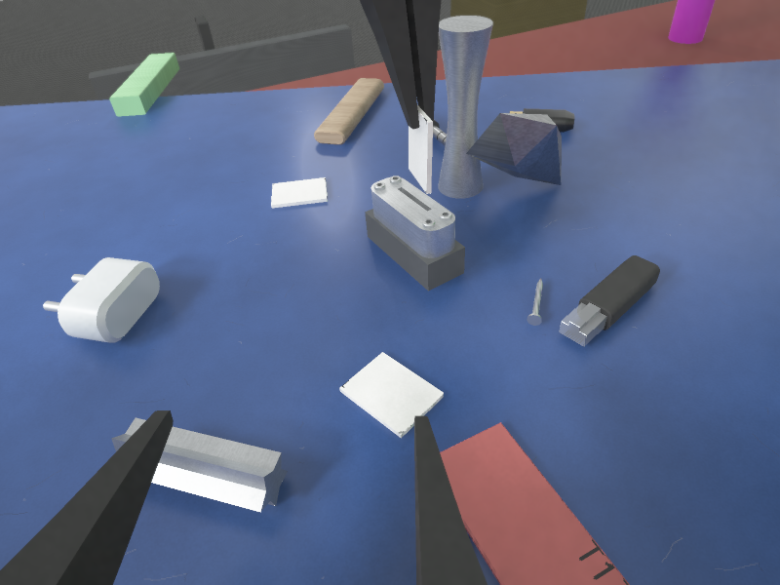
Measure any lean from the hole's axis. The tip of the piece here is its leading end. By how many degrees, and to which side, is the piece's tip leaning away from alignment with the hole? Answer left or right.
2 degrees, left
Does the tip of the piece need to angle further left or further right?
Further right
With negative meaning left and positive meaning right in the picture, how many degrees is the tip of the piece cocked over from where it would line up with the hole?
-2°
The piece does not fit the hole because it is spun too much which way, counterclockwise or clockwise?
clockwise
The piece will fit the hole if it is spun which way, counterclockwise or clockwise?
counterclockwise
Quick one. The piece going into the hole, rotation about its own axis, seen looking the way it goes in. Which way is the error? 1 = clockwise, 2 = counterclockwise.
1
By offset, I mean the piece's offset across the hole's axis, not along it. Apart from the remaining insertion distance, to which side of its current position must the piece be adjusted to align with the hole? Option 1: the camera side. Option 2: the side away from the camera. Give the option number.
2
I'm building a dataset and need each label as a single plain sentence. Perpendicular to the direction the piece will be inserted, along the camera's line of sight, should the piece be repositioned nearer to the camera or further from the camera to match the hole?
It should be repositioned further from the camera.
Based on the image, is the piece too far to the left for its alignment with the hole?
No
